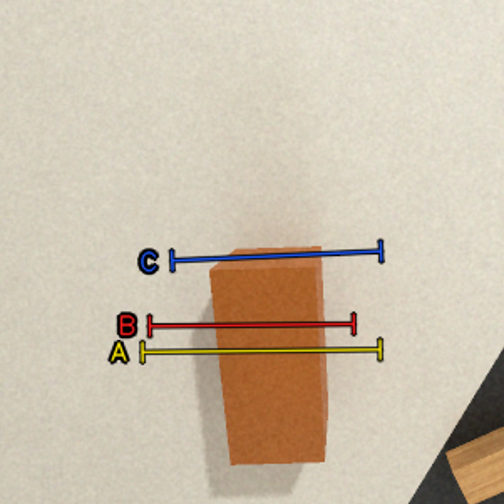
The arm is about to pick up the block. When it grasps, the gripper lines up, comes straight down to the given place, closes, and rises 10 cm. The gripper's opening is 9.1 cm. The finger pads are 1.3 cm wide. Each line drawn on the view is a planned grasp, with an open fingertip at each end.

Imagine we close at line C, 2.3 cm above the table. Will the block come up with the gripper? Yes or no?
Yes
